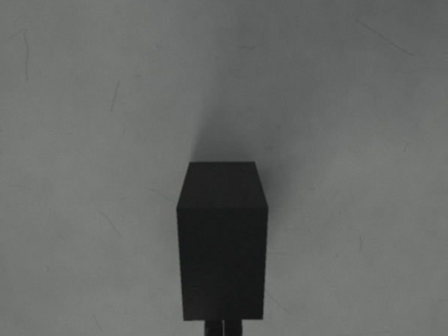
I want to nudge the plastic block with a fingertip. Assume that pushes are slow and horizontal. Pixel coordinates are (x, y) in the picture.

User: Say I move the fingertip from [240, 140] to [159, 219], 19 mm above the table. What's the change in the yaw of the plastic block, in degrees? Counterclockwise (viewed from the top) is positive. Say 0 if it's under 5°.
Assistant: 36
